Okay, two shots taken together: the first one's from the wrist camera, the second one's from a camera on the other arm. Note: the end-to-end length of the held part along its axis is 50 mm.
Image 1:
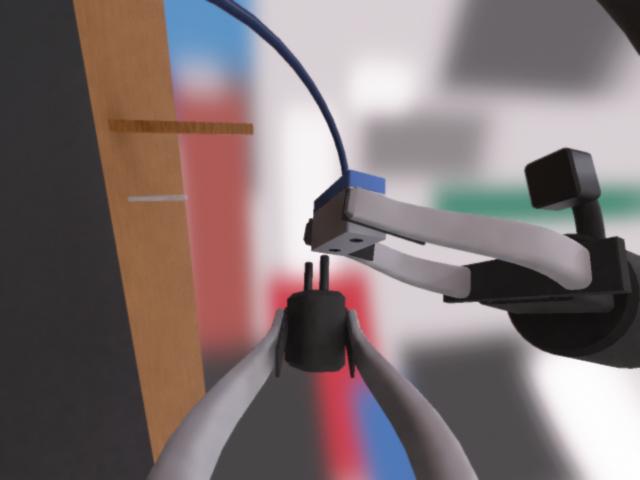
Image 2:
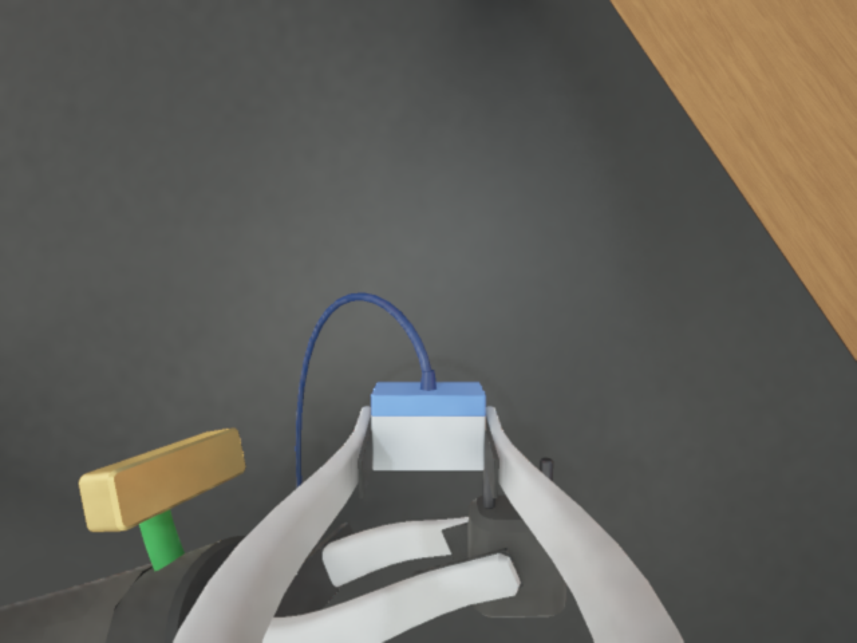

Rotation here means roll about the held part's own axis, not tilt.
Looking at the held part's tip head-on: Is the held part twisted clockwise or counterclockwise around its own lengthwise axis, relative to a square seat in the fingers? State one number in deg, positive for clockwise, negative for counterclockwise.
-24

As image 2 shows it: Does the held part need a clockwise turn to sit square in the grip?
Yes
